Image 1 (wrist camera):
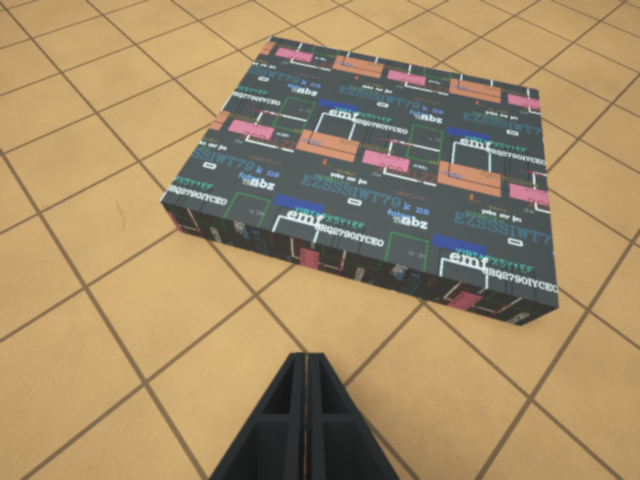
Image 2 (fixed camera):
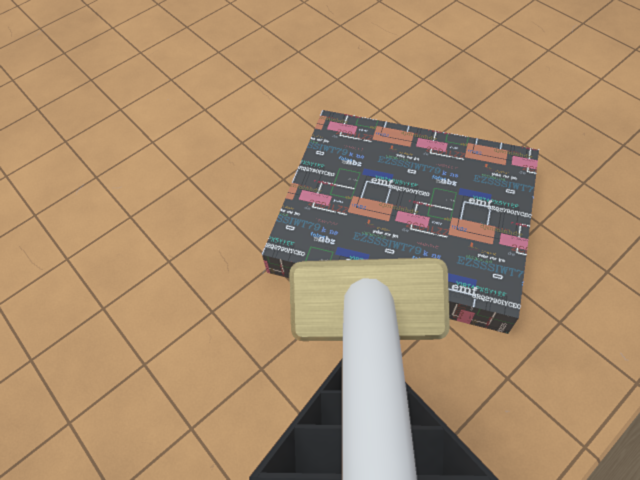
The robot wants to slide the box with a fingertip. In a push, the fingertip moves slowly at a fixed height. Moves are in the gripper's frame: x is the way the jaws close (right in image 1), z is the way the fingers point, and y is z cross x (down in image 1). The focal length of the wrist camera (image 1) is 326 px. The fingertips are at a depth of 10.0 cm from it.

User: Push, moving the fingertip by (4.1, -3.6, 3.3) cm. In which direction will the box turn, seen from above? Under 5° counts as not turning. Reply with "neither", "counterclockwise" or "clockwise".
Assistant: counterclockwise
